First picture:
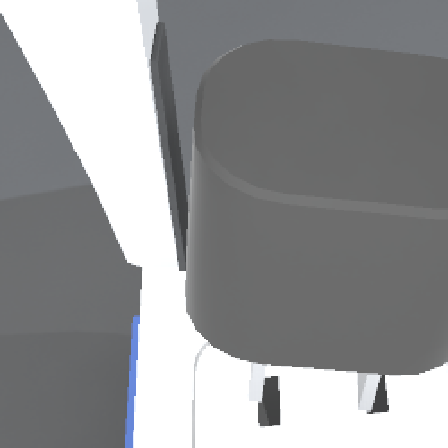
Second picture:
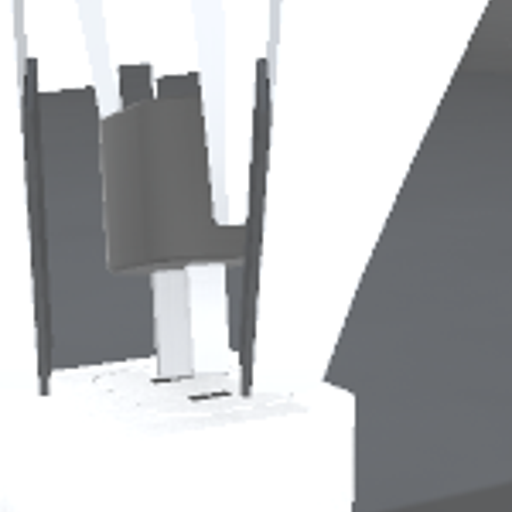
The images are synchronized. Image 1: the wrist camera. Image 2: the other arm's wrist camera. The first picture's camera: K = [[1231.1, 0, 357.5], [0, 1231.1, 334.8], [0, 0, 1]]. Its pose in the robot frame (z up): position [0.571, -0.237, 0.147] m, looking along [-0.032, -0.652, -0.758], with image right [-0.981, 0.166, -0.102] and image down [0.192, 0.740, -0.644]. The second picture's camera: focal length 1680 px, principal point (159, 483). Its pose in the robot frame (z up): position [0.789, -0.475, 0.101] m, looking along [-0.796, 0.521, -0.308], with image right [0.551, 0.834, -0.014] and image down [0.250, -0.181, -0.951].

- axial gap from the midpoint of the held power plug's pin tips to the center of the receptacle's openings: 2.0 mm
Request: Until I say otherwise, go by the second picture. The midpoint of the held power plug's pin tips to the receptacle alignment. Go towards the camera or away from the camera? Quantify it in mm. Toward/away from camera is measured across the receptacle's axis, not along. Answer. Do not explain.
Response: away, 1.0 mm
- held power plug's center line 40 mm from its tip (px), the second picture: (179, 125)
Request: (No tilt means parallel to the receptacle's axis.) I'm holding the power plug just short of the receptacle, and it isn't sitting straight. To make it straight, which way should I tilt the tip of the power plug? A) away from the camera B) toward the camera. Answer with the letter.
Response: A
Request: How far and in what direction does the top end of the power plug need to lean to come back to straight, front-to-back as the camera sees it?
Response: 14° toward the camera
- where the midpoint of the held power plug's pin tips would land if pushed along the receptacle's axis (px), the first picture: (312, 395)
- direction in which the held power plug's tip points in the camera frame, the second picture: [0.06, 1.00, 0.06]
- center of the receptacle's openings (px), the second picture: (190, 387)
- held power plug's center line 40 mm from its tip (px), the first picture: (360, 139)
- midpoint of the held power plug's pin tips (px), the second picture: (193, 377)
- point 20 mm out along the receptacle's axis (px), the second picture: (189, 264)
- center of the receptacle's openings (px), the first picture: (321, 394)
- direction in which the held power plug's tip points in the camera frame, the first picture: [-0.14, 0.59, 0.79]
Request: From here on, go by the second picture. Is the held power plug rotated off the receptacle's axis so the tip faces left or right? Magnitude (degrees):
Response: right, 3°
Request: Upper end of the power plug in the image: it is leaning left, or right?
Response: left
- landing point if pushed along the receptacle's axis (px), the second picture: (193, 388)
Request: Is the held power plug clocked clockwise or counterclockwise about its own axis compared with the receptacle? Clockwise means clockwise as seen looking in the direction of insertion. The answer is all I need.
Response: clockwise
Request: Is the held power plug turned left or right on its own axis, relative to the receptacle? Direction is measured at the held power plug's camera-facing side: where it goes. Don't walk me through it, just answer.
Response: left
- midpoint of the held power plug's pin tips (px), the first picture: (310, 385)
